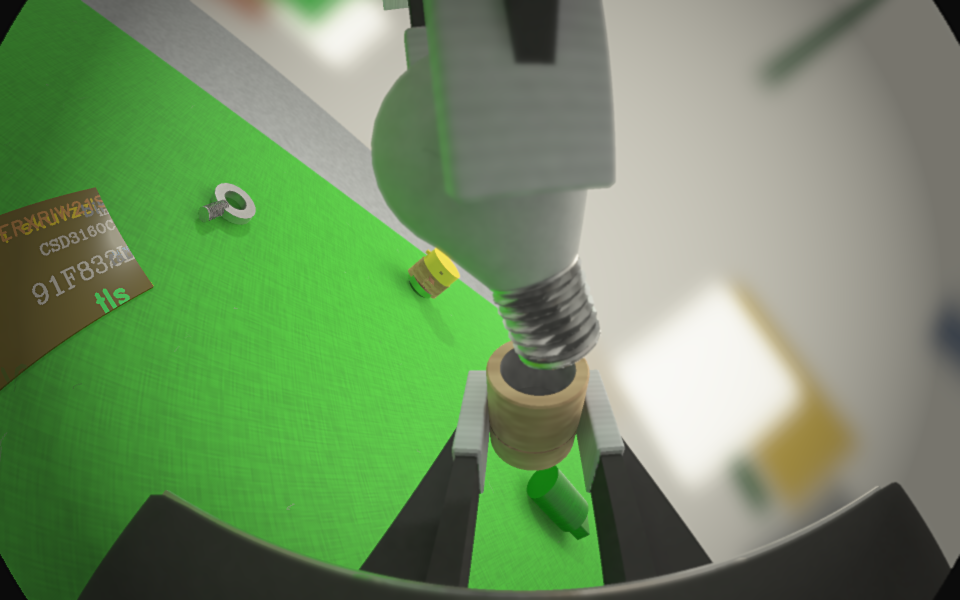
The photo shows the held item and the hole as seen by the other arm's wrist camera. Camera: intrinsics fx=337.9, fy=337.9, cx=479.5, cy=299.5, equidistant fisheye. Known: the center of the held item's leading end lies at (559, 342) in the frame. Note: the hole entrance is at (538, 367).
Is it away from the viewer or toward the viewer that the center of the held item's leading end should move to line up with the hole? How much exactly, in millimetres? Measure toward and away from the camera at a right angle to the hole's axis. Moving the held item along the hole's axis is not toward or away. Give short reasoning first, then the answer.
Leading end at (559, 342), hole at (538, 367)
Gap along the axis ≈ 12.6 mm
Pushed straight in, it lands at (553, 395)
Its miss has a component of 26.9 px toward the viewer
Scale that way ≈ 3.79 px/mm
Offset = 26.9 / 3.79 = 7.1 mm
So: 7.1 mm away
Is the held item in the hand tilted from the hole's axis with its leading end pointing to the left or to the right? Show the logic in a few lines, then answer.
Leading end at (559, 342)
20 mm back along its center line: (514, 224)
If it were straight, that would be at (569, 219)
The difference has a component of 55.2 px to the left
At about 7.67 px/mm, that's 55.2 / 7.67 = 7.2 mm
Its rear end leans asin(7.2 / 20) = 21° that way, so its leading end points to the right
So: right
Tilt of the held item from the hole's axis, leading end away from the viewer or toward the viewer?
toward
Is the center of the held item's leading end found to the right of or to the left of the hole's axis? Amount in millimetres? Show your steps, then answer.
Leading end at (559, 342), hole at (538, 367)
Gap along the axis ≈ 12.6 mm
Pushed straight in, it lands at (553, 395)
Its miss has a component of 17.6 px to the right
Scale that way ≈ 5.26 px/mm
Offset = 17.6 / 5.26 = 3.3 mm
So: 3.3 mm right
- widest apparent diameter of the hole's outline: 76 px
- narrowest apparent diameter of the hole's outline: 53 px
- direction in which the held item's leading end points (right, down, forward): [0.39, 0.84, 0.38]
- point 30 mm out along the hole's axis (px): (545, 219)
